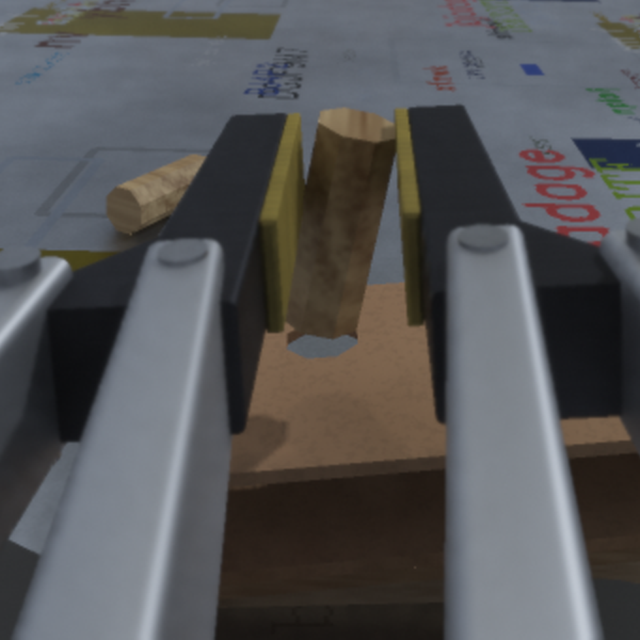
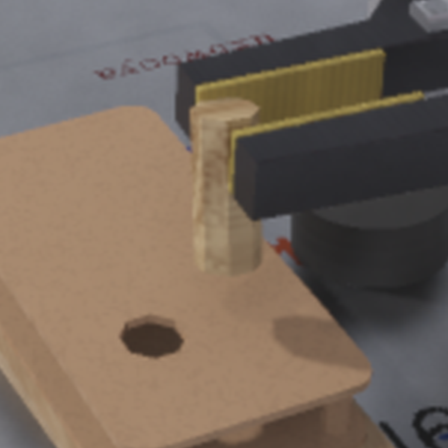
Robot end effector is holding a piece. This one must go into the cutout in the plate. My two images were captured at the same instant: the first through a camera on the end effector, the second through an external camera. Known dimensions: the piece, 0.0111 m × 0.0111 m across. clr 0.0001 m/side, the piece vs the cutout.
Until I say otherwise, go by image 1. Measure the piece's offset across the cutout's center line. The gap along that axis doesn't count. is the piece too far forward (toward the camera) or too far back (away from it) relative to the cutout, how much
too far forward, 14.8 mm
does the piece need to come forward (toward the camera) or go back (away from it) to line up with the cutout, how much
back, 14.8 mm
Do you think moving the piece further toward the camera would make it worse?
Yes
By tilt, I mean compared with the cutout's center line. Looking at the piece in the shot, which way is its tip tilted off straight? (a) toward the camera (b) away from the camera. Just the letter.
b
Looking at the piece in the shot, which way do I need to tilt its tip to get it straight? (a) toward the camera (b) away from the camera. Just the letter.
a
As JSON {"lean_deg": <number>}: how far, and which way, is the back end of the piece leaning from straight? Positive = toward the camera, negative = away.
{"lean_deg": 4}
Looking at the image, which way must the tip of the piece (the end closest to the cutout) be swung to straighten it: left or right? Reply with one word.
right
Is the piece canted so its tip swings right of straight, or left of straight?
Left
